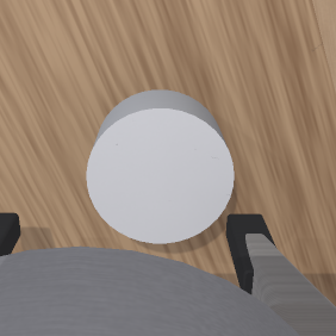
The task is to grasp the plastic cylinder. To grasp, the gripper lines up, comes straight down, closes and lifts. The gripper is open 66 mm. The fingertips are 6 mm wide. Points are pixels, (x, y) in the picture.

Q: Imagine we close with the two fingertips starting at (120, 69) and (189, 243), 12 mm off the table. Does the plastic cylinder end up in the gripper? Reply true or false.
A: true
